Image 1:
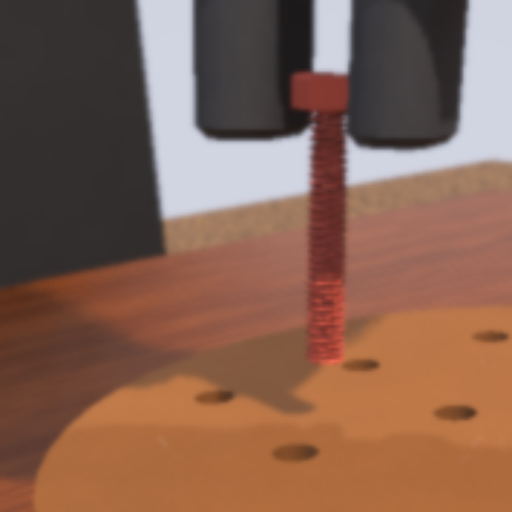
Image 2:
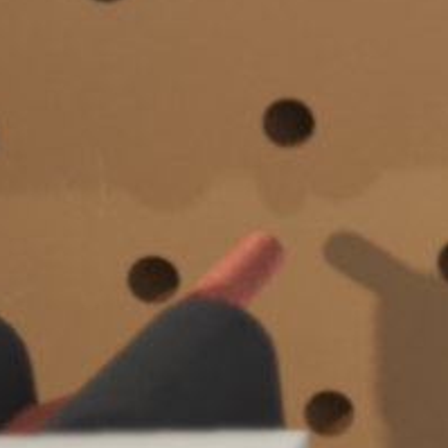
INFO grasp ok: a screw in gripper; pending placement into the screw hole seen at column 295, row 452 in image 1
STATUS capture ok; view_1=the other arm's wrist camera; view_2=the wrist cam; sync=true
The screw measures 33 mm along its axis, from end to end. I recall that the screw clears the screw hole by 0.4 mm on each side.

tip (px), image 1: (324, 359)
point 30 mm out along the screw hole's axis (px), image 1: (278, 197)
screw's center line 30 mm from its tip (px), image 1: (329, 103)
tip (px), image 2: (262, 253)
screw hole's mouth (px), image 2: (288, 123)
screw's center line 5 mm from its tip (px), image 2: (239, 277)
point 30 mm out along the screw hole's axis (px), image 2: (142, 227)
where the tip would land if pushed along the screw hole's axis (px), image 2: (292, 223)
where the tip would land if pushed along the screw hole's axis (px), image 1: (327, 420)
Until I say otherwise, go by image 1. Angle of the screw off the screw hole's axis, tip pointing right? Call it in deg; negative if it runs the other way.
-4
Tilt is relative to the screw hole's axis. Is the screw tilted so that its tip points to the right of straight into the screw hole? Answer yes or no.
no
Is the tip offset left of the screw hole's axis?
no
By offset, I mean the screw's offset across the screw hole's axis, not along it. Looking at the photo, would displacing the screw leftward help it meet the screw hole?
Yes
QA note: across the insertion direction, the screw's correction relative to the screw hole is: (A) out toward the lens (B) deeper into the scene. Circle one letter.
A
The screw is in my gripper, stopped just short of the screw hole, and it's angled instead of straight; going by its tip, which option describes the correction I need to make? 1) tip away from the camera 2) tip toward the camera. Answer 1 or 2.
1
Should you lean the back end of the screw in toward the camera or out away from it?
toward
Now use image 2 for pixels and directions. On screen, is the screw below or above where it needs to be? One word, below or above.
below
